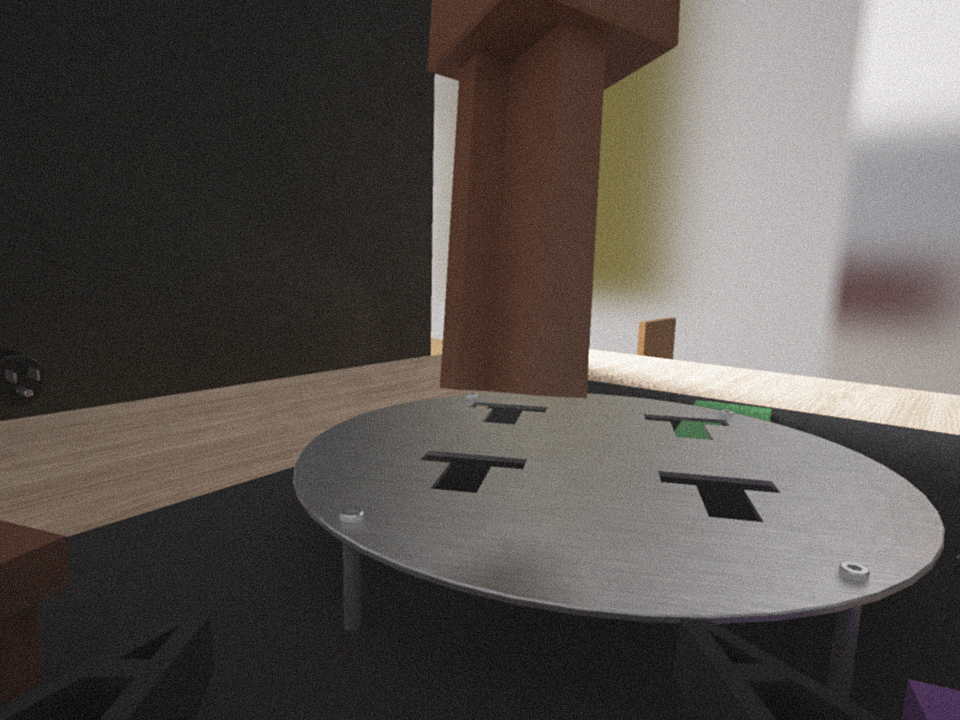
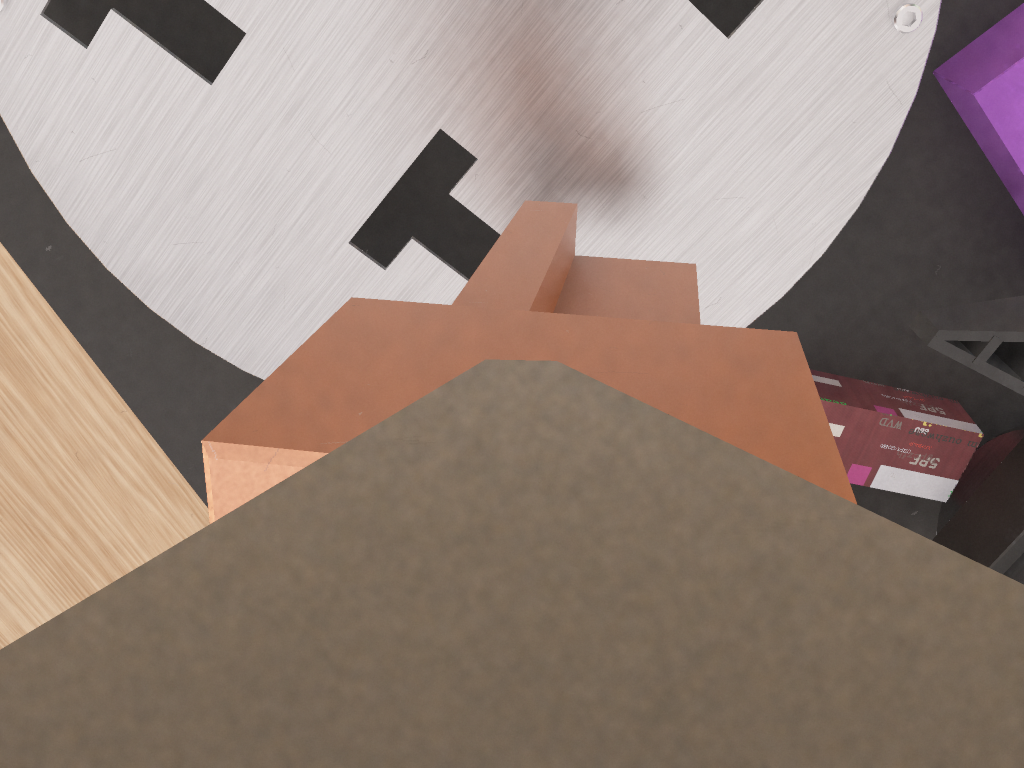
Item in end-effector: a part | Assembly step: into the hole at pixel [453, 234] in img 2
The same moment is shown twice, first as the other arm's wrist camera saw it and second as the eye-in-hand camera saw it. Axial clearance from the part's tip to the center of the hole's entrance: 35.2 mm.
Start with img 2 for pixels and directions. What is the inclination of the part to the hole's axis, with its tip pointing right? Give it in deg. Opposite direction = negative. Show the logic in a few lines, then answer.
Tip at (606, 290)
30 mm back along its center line: (596, 334)
If it were straight, that would be at (619, 352)
The difference has a component of 23.0 px left
At about 5.14 px/mm, that's 23.0 / 5.14 = 4.5 mm
Its tail end leans asin(4.5 / 30) = 9° that way, so its tip points right
So: +9

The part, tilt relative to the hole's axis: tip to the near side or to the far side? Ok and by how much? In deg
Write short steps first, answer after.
If it were straight, the part would be seen about 24° from end-on
It's seen about 17° from end-on
Its tail end leans 24 - 17 = 7° to the near side, so its tip points to the far side
So: 7 degrees to the far side

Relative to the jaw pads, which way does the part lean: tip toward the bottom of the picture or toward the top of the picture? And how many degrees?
7 degrees down

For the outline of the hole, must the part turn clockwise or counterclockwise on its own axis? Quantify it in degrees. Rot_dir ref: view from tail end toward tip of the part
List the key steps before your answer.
Across its tip, its midline runs from (522, 284) to (692, 296)
Matched to the hole, that would run from (542, 233) to (668, 345)
So it's rolled about 39° counterclockwise
So: 39 degrees clockwise
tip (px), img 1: (525, 393)
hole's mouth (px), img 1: (466, 471)
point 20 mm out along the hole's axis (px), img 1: (467, 415)
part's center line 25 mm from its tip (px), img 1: (530, 308)
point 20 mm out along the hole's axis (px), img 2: (448, 264)
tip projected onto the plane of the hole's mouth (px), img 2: (594, 234)
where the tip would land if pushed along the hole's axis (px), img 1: (521, 508)
